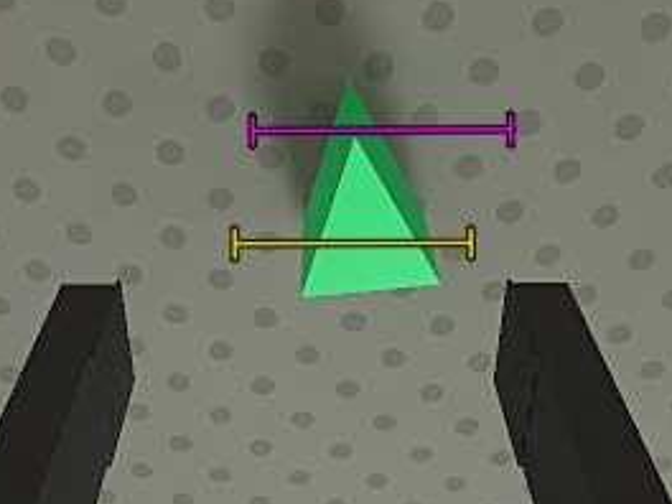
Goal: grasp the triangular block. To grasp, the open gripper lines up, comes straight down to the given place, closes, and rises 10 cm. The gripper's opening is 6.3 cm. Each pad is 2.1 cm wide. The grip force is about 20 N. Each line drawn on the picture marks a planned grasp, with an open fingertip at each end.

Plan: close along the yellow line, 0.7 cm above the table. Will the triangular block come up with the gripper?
Yes.
